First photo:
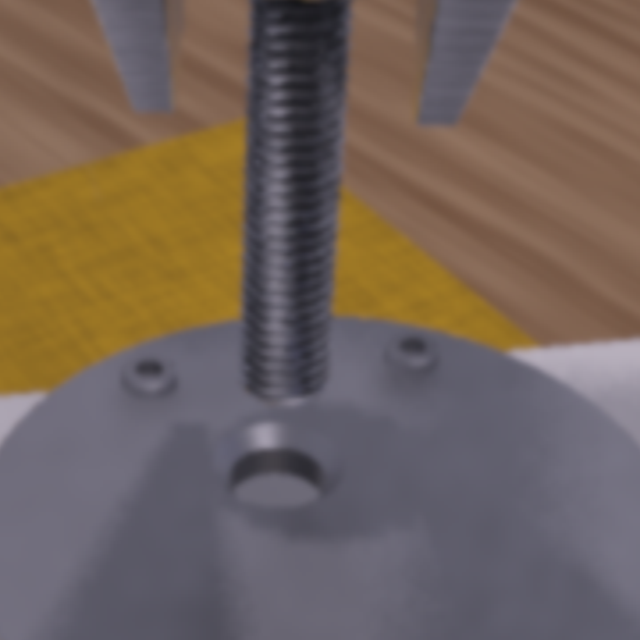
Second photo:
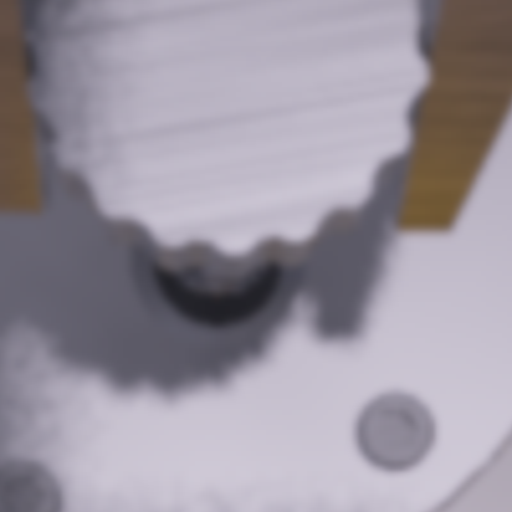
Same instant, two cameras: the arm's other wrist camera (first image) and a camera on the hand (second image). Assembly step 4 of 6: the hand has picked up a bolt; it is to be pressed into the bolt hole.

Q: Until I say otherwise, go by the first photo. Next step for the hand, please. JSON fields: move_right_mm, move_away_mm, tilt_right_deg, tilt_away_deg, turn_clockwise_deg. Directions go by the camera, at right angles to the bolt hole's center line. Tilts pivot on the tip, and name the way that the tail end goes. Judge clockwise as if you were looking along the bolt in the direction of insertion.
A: {"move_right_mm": -0.1, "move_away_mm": -0.1, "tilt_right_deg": 0, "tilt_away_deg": 0, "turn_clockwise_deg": 0}

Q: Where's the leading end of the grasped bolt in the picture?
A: (283, 380)

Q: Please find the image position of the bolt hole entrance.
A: (278, 464)

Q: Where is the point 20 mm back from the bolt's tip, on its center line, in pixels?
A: (290, 223)

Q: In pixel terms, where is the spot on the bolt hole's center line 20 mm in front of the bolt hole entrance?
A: (285, 318)

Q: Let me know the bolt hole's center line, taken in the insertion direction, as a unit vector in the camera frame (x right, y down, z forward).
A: [-0.04, 0.76, 0.65]

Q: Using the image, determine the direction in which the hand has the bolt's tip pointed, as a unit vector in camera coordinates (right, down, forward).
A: [-0.04, 0.76, 0.65]

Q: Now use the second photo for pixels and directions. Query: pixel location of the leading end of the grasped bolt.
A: (218, 233)

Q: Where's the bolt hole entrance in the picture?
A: (218, 258)

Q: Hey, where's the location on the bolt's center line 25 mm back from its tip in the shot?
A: (220, 169)

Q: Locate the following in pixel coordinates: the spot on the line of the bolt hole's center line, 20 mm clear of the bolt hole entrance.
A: (220, 213)

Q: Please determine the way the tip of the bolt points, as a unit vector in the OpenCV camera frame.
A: [-0.01, -0.02, 1.00]

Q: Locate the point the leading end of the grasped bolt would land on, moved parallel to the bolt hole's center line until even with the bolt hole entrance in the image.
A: (216, 259)

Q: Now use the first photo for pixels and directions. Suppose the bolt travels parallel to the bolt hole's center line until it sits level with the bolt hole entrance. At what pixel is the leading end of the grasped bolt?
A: (279, 463)
